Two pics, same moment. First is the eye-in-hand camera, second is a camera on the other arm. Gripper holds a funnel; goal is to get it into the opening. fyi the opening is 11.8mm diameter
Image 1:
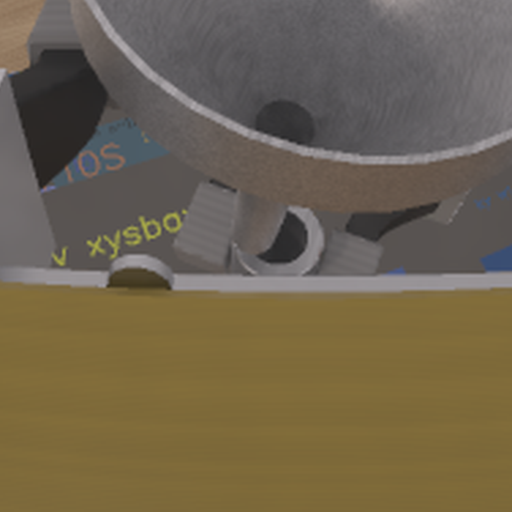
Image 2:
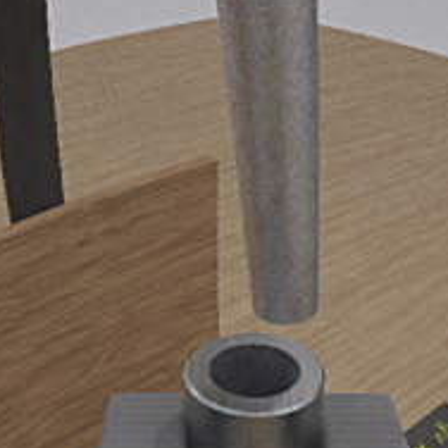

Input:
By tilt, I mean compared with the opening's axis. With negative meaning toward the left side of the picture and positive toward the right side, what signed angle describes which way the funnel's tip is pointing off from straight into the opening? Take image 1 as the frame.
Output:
-5°
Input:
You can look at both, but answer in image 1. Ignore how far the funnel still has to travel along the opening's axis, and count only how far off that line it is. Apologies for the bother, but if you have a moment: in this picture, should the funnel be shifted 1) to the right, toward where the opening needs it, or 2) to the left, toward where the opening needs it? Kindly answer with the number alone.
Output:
1
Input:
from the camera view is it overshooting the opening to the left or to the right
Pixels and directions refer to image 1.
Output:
to the left
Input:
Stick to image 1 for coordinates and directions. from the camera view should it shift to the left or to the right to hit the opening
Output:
to the right
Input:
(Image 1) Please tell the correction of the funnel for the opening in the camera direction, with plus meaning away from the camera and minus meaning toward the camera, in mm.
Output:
+2.8 mm
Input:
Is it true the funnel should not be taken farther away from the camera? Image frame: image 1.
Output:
No
